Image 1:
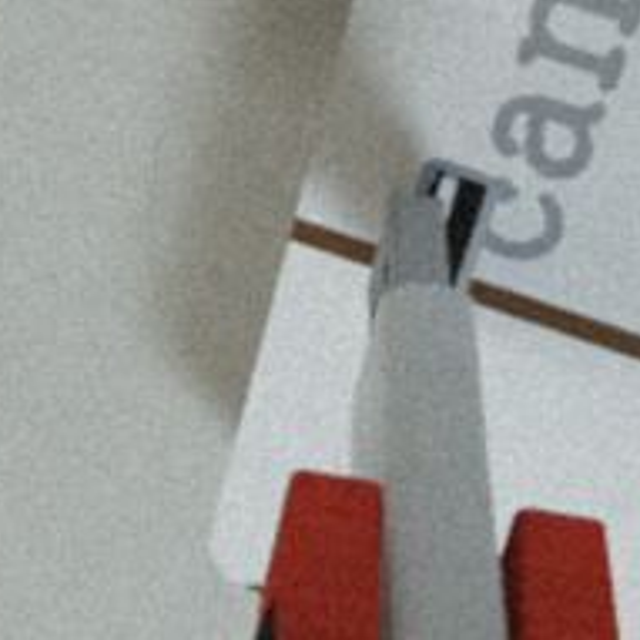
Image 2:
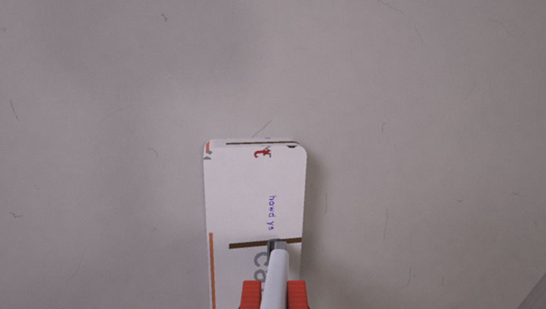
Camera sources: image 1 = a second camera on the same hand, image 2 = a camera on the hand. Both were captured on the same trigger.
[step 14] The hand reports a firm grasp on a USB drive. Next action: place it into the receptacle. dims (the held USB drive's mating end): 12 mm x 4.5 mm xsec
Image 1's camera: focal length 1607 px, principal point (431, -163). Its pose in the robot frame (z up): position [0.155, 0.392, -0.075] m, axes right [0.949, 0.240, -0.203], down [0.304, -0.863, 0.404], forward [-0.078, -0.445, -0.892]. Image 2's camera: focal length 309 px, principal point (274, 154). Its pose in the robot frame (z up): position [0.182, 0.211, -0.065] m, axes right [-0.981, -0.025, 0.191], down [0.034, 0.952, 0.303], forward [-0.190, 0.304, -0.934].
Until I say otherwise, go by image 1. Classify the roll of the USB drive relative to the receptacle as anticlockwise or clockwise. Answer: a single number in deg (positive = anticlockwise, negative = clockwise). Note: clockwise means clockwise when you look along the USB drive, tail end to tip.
2
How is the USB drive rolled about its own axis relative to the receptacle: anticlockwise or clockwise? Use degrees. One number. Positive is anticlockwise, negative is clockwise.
2
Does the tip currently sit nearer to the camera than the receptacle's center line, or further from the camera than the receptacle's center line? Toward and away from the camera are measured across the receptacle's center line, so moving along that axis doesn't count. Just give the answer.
Further
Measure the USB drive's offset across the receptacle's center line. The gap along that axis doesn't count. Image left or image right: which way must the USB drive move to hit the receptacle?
Image right
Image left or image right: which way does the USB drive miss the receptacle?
Image left
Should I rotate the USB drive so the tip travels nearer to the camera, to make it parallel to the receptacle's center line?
No
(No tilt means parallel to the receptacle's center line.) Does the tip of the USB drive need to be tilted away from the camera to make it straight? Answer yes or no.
yes
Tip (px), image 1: (404, 242)
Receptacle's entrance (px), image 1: (445, 230)
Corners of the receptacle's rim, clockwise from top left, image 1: (435, 167), (489, 185), (453, 290), (402, 273)
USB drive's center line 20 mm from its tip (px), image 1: (414, 440)
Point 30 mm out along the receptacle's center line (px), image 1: (362, 492)
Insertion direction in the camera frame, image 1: [0.20, -0.40, 0.89]
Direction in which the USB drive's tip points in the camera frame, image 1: [-0.05, -0.55, 0.83]
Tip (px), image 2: (281, 252)
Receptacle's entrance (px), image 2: (274, 252)
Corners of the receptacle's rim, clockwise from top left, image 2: (269, 241), (279, 240), (279, 262), (269, 263)
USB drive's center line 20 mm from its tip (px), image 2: (278, 278)
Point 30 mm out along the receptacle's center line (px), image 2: (289, 299)
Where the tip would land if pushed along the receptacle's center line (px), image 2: (280, 250)
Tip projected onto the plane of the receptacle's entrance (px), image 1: (410, 226)
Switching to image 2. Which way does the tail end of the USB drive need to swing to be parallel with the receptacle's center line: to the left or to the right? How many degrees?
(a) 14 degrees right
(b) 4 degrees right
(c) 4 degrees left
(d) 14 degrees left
a
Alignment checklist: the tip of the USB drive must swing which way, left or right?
left
